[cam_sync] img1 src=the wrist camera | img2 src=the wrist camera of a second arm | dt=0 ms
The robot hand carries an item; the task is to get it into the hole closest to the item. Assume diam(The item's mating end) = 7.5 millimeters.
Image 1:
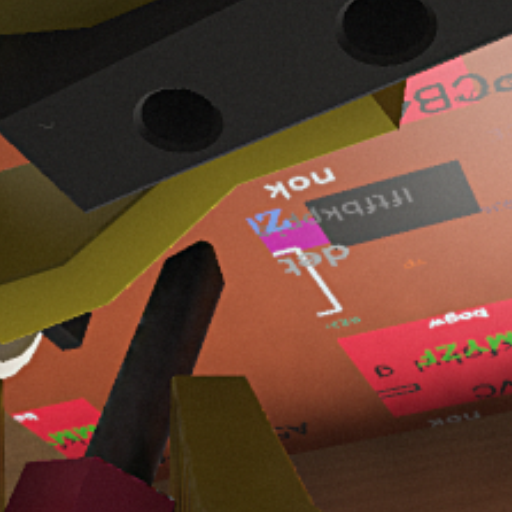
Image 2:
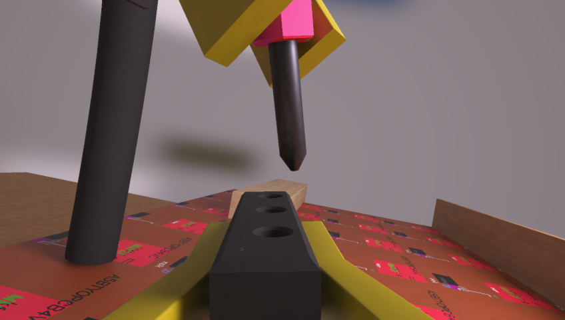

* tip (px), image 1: x=204, y=247
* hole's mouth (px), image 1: x=178, y=121
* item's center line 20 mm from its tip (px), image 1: x=150, y=385
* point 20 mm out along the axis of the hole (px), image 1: x=158, y=242
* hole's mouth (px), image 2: x=273, y=231
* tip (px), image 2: x=294, y=170
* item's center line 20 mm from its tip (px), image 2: x=287, y=97
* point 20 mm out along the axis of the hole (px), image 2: x=273, y=159
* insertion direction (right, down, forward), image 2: [0.00, 1.00, 0.06]
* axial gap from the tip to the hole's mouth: 17 mm
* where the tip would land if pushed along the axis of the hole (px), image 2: x=294, y=229
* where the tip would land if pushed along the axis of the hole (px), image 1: x=217, y=145
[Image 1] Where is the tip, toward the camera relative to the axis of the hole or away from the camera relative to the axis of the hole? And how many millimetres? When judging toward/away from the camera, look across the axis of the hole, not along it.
away, 3 mm
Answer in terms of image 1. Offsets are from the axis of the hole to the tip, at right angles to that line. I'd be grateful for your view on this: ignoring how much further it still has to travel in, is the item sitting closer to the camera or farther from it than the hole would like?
farther
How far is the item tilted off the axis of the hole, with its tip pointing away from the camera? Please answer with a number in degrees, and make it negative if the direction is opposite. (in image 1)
-1
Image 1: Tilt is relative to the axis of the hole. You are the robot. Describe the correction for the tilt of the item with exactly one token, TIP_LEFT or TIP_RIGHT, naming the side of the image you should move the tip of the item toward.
TIP_LEFT
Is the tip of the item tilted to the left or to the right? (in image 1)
The tip is tilted to the right.
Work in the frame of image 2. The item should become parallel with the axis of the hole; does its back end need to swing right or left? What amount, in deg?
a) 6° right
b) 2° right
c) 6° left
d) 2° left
a
